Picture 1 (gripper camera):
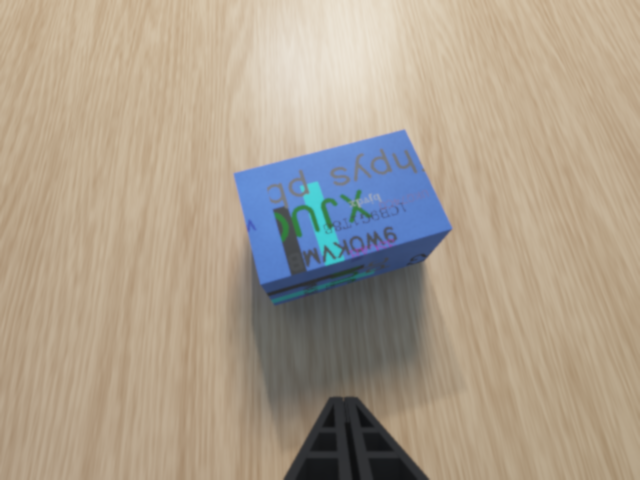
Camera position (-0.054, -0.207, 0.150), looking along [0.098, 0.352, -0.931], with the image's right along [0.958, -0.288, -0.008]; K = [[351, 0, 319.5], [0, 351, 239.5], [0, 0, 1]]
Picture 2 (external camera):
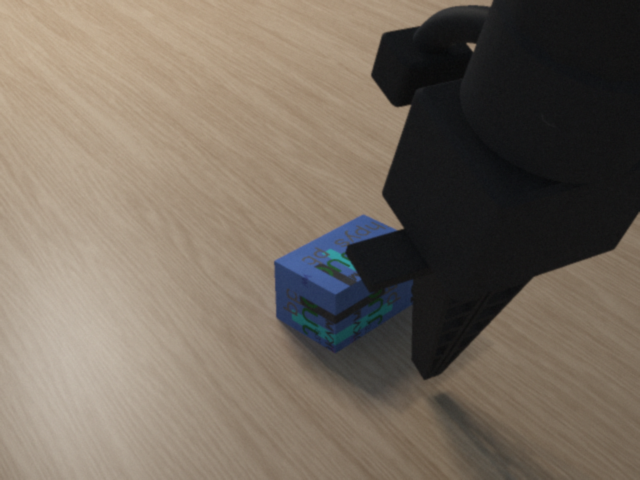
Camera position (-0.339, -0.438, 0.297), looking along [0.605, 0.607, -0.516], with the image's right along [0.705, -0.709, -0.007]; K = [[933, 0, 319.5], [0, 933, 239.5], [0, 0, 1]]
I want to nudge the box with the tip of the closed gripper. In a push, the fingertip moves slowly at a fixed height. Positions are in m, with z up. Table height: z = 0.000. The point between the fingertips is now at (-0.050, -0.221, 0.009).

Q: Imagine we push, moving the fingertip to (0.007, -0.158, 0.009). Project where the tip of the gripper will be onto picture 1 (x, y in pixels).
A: (423, 219)

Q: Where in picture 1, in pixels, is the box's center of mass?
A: (337, 221)

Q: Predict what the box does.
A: It slides, and turns counterclockwise by about 25° (seen from above).

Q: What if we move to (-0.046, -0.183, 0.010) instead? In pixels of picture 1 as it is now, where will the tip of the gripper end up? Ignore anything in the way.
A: (324, 308)

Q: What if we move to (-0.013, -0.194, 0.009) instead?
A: (411, 312)

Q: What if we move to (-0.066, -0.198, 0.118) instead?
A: (162, 317)

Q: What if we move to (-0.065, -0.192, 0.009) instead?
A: (282, 344)
